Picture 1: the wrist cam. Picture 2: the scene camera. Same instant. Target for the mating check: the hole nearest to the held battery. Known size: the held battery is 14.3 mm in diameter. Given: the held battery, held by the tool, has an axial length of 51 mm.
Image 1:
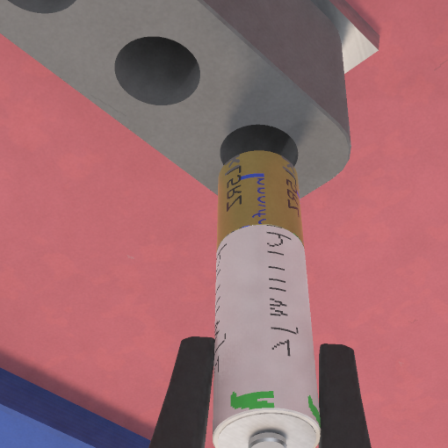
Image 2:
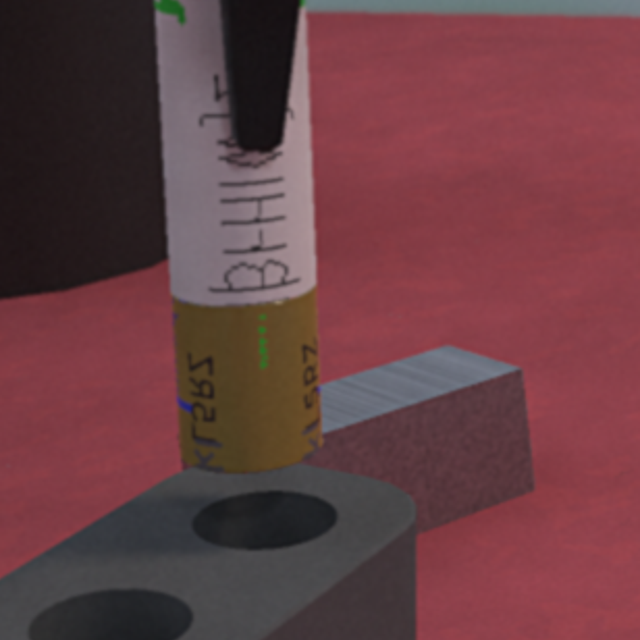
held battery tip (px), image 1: (258, 179)
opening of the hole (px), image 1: (259, 154)
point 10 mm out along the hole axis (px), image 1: (257, 191)
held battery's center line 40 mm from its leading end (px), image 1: (264, 373)
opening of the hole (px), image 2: (265, 519)
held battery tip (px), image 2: (251, 450)
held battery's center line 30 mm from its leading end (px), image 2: (238, 172)
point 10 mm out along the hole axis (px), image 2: (264, 431)
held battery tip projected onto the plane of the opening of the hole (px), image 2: (252, 521)
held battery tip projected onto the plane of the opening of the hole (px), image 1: (259, 149)
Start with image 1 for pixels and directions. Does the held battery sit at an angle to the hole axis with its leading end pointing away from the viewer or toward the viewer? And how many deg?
away, 1 degree
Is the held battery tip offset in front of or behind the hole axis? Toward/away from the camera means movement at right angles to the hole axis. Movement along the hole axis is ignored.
in front
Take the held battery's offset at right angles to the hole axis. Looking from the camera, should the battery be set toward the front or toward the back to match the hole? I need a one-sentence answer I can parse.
It should be set toward the back.
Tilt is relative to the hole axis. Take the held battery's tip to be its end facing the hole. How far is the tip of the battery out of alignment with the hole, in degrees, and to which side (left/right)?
3 degrees, left
